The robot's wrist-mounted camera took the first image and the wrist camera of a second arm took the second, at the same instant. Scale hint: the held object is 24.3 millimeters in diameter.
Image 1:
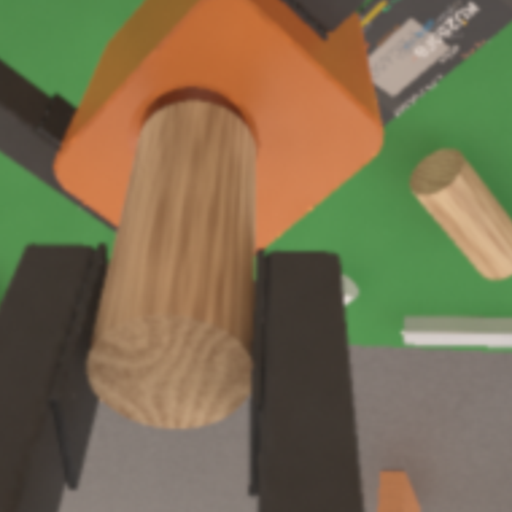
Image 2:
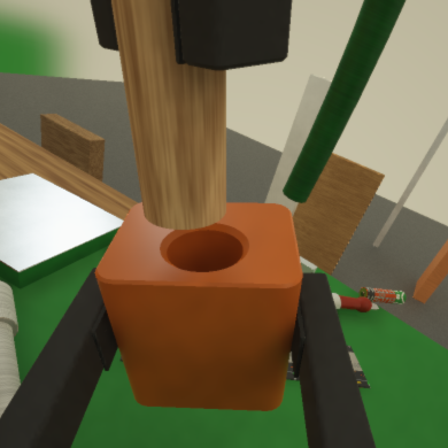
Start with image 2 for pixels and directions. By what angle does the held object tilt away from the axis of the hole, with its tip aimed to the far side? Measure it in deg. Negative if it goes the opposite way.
-2

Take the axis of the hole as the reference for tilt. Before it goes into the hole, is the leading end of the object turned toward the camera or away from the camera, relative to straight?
toward

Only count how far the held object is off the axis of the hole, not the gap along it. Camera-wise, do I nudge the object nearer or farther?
farther

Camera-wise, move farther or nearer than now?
Farther
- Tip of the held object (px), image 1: (196, 154)
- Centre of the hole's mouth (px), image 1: (193, 143)
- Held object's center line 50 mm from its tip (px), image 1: (176, 325)
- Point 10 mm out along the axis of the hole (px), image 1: (189, 166)
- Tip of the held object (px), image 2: (185, 210)
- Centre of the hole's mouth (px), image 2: (204, 244)
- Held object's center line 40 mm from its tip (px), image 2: (173, 49)
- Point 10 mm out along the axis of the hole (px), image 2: (203, 217)
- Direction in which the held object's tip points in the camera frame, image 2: [-0.01, 0.80, 0.60]
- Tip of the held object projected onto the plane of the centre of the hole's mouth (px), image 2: (189, 247)
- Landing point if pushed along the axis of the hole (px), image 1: (201, 123)

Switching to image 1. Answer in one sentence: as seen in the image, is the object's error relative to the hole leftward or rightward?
Its error is rightward.

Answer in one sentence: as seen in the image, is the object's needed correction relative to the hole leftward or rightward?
Its needed correction is leftward.
